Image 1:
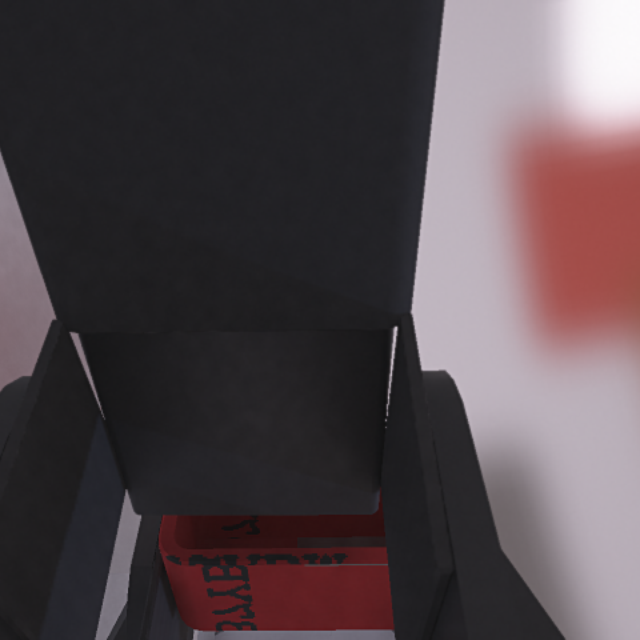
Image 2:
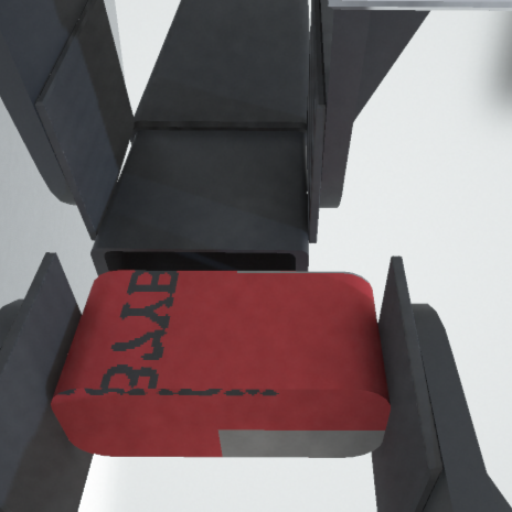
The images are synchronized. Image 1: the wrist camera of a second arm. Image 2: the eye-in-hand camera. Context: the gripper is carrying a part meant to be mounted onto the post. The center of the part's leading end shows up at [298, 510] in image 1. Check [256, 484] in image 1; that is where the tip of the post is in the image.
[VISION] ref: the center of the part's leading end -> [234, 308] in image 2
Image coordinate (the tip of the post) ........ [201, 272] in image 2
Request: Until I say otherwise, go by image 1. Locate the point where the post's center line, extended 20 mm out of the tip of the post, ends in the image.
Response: [267, 582]
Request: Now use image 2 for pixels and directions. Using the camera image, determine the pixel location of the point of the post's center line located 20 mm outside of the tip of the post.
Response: [175, 430]
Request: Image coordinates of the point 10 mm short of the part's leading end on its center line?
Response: [227, 386]
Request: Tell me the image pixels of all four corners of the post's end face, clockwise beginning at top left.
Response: [88, 248], [309, 250], [307, 294], [103, 291]
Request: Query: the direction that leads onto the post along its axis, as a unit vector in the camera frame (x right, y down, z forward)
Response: [0.02, -0.70, 0.71]
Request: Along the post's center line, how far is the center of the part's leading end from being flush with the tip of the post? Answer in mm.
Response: 5.2 mm
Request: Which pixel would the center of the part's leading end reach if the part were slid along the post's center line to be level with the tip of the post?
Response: [237, 274]
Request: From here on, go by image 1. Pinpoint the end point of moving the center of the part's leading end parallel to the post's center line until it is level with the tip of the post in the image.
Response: [296, 481]
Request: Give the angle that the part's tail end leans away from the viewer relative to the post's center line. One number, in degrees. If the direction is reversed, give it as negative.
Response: -1
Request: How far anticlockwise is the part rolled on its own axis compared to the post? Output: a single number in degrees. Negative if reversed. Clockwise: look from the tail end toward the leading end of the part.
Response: 0
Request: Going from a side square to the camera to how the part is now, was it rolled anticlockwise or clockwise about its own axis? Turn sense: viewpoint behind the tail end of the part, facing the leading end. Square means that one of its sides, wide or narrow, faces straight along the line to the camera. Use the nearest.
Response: anticlockwise
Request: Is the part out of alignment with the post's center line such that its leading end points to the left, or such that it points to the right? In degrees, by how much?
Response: left, 1°
